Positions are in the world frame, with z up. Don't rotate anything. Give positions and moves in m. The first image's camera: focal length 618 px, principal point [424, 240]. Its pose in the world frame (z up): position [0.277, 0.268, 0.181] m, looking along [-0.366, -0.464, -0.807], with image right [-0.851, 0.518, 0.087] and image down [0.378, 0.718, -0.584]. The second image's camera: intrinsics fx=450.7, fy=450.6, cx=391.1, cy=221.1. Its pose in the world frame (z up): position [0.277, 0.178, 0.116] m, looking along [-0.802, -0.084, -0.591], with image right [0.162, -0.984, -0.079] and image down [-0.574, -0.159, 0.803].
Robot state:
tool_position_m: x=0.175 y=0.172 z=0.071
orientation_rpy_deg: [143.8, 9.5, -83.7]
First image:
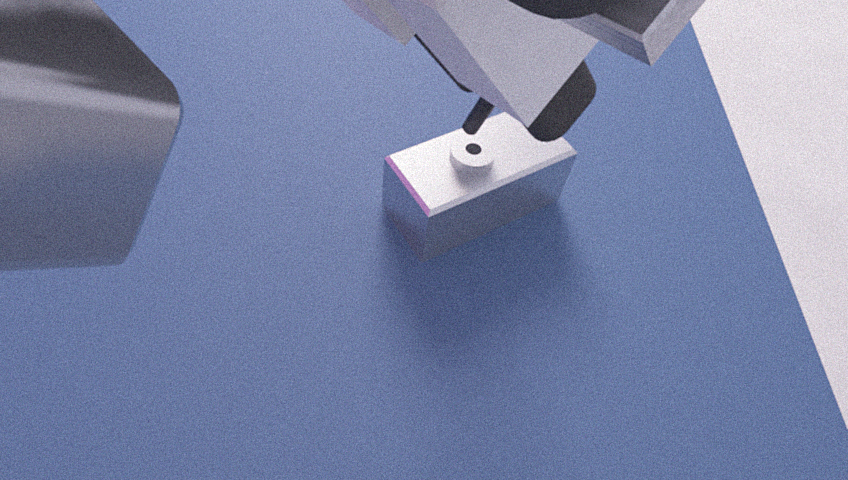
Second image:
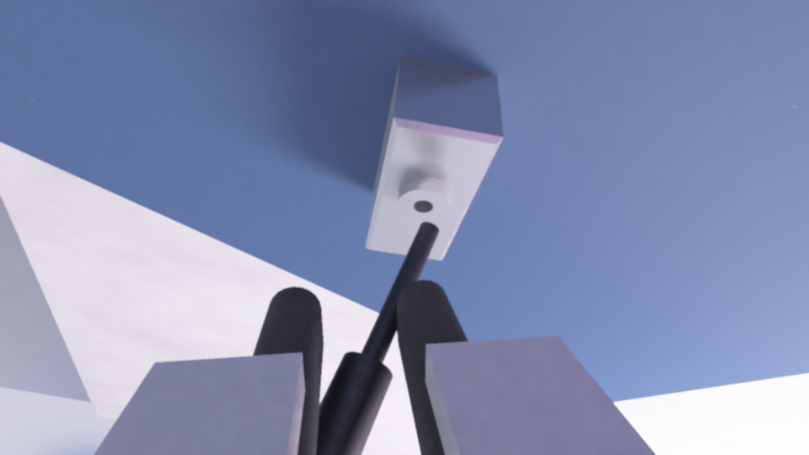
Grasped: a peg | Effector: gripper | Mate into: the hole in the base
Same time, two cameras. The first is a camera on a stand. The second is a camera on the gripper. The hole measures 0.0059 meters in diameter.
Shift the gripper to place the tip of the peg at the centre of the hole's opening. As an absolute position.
x=0.173 y=0.174 z=0.062
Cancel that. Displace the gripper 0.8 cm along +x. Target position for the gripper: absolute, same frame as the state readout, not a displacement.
x=0.183 y=0.172 z=0.071
